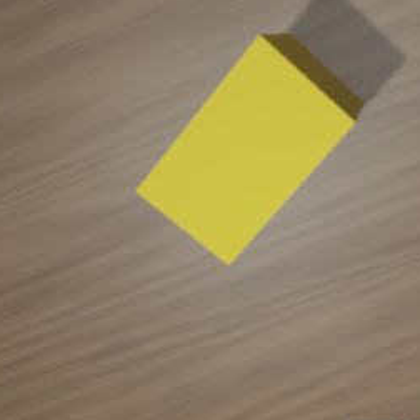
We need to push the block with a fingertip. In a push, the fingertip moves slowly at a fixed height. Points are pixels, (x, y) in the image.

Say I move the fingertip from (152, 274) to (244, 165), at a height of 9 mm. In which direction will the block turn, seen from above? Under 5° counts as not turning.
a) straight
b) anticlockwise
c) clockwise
a
